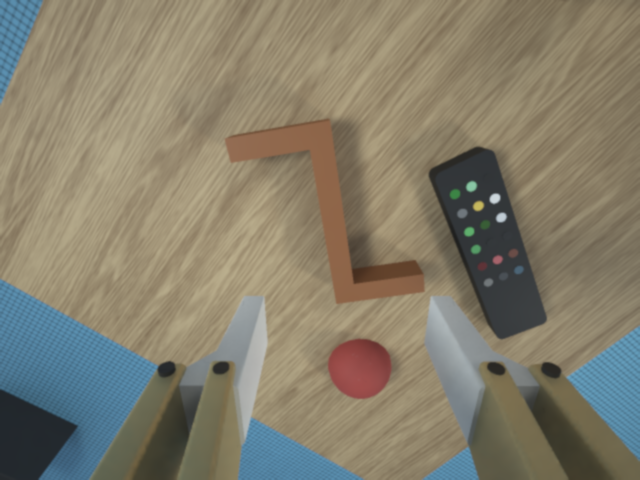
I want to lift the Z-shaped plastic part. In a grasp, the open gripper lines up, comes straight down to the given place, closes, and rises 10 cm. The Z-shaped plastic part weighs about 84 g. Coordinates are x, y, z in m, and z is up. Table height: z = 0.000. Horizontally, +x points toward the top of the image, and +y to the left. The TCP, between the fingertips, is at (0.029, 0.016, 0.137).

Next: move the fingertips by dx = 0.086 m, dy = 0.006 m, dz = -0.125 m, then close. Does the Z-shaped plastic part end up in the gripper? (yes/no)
no
